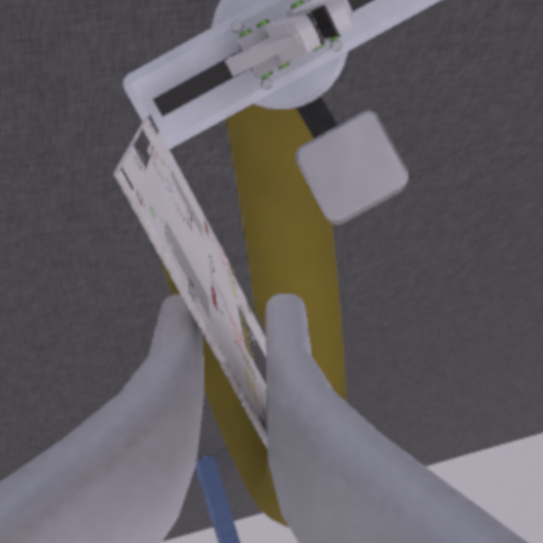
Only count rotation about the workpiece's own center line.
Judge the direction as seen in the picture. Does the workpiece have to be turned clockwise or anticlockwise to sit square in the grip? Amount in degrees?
clockwise, 26°

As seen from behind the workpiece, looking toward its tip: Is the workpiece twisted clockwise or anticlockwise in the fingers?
anticlockwise

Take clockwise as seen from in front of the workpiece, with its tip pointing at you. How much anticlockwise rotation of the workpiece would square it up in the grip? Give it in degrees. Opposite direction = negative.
+26

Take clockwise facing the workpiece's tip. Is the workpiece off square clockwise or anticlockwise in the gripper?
clockwise
